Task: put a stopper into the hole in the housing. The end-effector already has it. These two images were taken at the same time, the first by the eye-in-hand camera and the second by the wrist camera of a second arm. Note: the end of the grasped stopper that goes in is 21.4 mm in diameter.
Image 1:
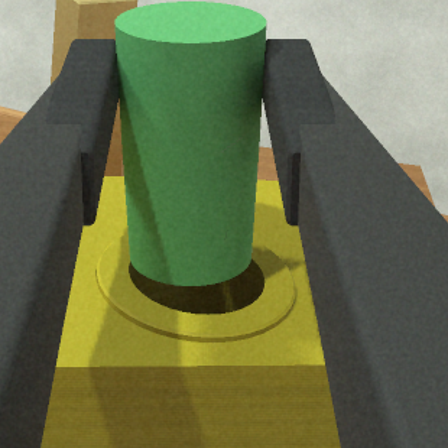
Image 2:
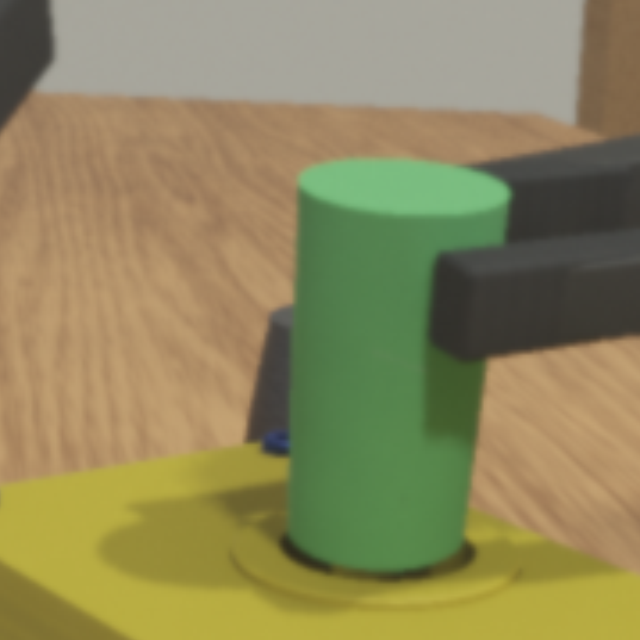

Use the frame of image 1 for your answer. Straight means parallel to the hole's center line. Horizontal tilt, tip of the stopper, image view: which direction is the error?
Right
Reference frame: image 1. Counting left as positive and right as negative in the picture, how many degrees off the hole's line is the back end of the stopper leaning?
6.5°
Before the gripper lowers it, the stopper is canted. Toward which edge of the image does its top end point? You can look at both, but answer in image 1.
Left
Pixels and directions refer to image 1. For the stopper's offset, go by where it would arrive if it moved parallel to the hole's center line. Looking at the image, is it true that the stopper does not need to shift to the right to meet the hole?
No
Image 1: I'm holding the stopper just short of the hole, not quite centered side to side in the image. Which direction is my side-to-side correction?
Rightward.
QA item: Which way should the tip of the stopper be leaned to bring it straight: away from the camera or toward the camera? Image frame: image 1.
The tip should be leaned 2.8° away from the camera.
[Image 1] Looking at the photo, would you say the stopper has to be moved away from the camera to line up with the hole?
No
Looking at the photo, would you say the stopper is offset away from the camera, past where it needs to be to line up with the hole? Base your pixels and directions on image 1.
Yes
